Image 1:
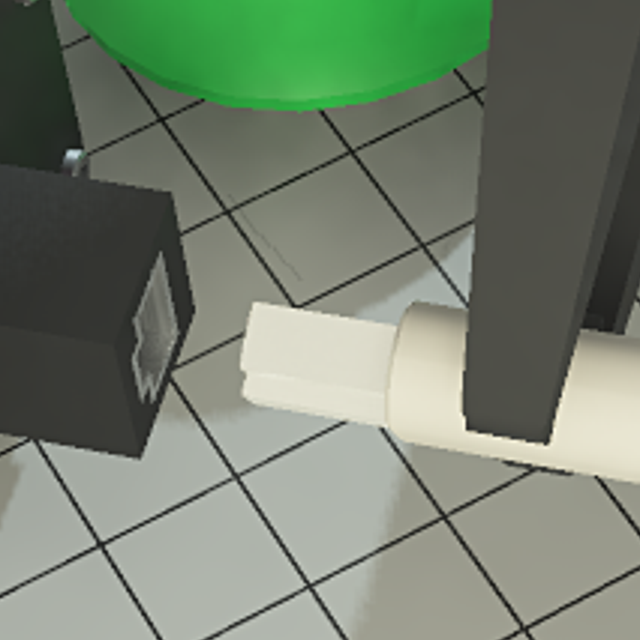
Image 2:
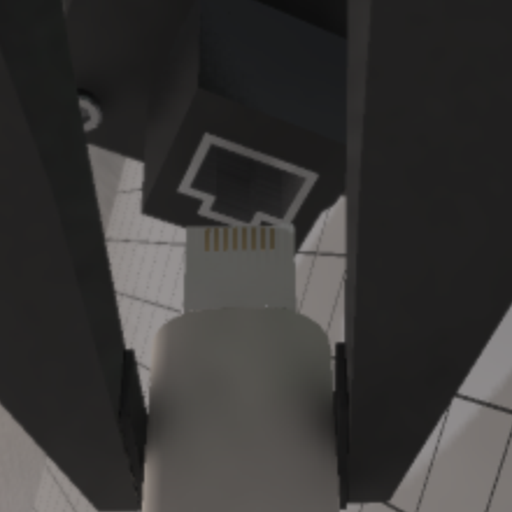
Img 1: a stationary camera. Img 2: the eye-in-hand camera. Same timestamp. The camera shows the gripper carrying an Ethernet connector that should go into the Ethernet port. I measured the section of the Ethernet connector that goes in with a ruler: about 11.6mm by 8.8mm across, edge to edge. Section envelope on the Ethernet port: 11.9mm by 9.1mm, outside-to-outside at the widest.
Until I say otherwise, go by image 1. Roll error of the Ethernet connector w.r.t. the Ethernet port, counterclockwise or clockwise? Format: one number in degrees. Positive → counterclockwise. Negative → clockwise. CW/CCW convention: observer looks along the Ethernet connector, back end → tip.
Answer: +26
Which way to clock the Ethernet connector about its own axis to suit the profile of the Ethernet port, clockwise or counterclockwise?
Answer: clockwise
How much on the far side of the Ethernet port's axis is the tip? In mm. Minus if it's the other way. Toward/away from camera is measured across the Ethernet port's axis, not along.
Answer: -0.7
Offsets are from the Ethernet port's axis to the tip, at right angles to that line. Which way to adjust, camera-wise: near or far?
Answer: Far.
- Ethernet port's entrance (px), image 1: [156, 327]
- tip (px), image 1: [257, 345]
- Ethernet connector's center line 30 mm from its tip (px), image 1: [556, 397]
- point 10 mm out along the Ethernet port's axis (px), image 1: [253, 344]
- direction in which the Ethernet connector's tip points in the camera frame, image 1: [-0.96, -0.17, 0.20]
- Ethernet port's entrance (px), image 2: [248, 182]
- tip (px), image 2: [241, 247]
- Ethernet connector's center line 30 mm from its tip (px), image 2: [241, 465]
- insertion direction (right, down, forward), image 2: [-0.05, -0.83, 0.55]
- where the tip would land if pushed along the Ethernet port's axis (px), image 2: [241, 183]
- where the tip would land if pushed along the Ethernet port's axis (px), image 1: [154, 326]
